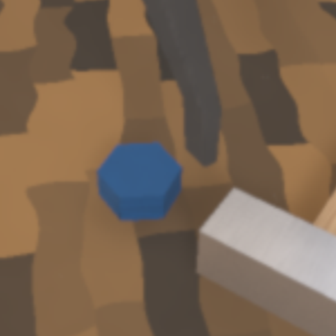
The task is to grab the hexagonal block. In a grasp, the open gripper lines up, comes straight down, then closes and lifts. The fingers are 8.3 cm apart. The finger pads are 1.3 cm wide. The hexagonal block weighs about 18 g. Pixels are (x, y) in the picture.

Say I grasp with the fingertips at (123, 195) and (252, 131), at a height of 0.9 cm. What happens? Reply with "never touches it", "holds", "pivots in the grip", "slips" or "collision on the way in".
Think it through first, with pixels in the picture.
Way in: a finger hits the hexagonal block at (119, 197).
Answer: collision on the way in
